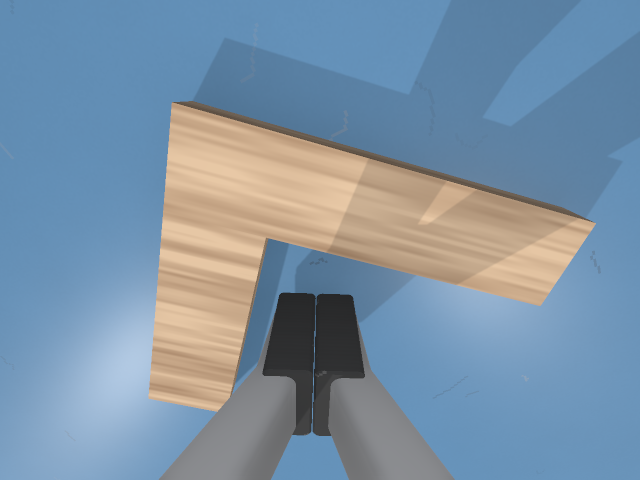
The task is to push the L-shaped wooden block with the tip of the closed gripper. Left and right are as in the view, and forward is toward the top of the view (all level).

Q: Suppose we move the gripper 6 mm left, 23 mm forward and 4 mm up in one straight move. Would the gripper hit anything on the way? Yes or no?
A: Yes

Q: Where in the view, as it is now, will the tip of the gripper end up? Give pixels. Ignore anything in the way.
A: (290, 260)
